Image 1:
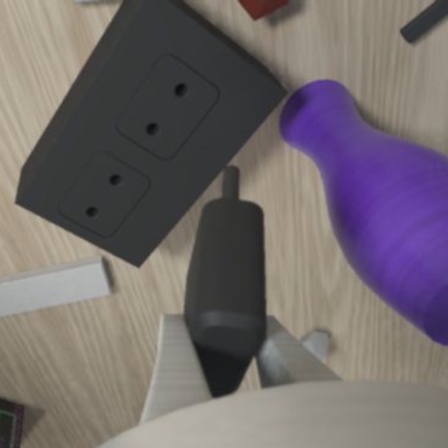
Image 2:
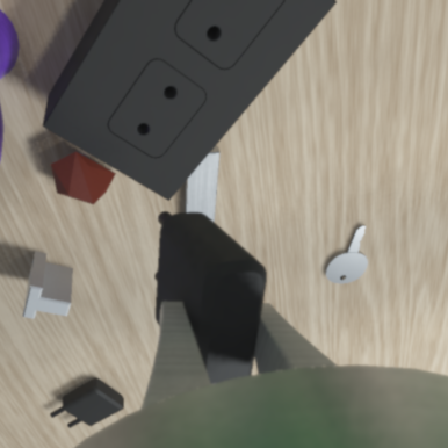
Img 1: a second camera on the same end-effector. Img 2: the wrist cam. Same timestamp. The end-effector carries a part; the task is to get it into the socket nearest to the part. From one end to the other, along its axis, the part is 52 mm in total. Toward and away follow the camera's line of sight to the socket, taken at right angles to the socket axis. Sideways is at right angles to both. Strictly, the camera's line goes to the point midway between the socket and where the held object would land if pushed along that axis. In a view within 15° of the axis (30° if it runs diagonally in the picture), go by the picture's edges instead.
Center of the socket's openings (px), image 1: (167, 110)
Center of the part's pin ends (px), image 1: (224, 197)
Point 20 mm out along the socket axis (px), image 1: (173, 130)
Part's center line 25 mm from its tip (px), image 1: (221, 267)
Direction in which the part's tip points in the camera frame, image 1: [0.14, -0.79, 0.59]
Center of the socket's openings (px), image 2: (156, 111)
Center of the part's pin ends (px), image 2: (162, 247)
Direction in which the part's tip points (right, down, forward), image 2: [-0.22, -0.43, 0.88]
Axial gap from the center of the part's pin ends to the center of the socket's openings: 84.5 mm
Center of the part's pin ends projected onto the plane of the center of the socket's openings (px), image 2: (143, 128)
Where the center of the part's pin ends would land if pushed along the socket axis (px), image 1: (180, 91)

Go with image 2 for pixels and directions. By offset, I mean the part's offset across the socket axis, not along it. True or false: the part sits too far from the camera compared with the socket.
True

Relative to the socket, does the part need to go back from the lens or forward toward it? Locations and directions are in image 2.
Forward toward the lens, 6.5 mm.

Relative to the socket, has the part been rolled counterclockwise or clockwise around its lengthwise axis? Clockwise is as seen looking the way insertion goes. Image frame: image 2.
Counterclockwise

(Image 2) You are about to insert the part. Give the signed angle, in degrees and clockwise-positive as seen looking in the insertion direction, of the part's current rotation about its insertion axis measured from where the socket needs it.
-31°

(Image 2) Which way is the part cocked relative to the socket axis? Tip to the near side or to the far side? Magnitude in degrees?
12° to the far side

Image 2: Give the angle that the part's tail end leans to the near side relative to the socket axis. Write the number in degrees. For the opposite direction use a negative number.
+12
